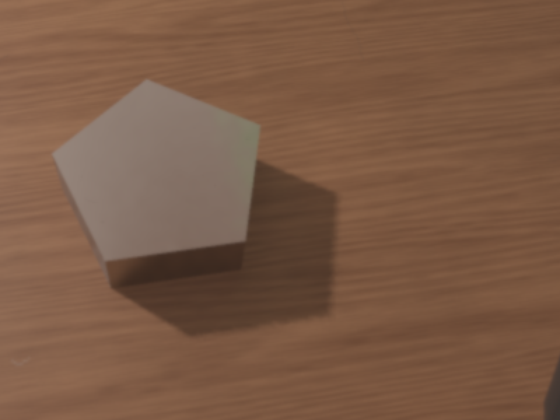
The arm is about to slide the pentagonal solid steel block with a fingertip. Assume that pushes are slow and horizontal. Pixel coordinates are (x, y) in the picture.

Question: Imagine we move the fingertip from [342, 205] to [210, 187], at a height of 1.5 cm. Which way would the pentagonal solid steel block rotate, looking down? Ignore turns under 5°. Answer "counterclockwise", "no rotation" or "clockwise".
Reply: no rotation
